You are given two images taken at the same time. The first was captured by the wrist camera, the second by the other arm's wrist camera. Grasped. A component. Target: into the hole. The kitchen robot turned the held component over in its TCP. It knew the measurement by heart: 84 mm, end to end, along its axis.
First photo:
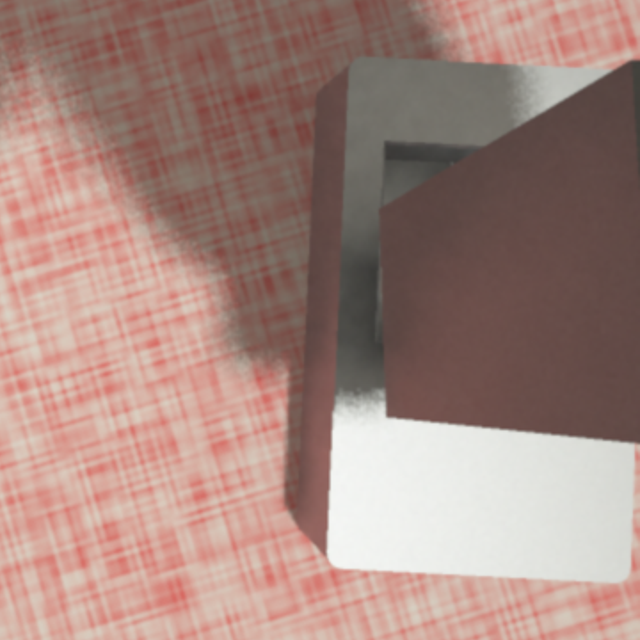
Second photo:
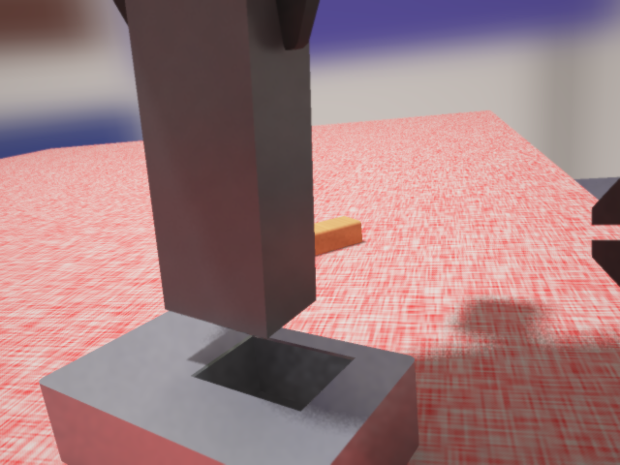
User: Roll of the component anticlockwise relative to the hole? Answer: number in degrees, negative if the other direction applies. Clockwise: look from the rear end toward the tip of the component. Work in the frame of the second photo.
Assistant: 3

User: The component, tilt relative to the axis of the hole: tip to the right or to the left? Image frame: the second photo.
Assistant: left

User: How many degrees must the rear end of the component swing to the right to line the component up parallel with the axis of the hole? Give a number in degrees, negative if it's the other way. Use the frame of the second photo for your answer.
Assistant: -4

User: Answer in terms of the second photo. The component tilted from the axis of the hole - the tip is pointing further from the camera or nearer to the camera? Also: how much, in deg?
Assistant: 3 degrees further

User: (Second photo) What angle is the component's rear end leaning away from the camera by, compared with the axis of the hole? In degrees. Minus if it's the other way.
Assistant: -3

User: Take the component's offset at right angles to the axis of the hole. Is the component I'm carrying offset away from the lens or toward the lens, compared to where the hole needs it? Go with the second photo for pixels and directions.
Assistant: It's offset away from the lens.

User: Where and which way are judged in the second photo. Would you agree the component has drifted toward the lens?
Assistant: No
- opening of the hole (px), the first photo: (451, 245)
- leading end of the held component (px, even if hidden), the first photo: (453, 312)
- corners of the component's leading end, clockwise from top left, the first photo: (382, 214), (516, 214), (526, 412), (389, 412)
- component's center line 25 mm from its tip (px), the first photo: (515, 300)
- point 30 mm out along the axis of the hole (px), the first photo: (522, 235)
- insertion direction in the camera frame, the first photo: [0.00, 0.03, 1.00]
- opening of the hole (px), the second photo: (272, 366)
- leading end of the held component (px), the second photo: (241, 307)
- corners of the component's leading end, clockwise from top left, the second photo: (169, 311), (221, 282), (312, 303), (266, 339)
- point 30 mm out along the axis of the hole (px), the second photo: (258, 262)
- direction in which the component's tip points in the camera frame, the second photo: [0.03, 0.95, 0.31]
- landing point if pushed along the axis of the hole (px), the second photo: (248, 351)
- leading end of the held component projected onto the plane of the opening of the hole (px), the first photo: (426, 311)

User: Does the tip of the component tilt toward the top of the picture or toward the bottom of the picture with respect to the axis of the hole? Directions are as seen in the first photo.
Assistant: down

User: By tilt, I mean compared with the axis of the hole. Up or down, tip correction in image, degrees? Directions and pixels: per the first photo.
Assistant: Up 5°
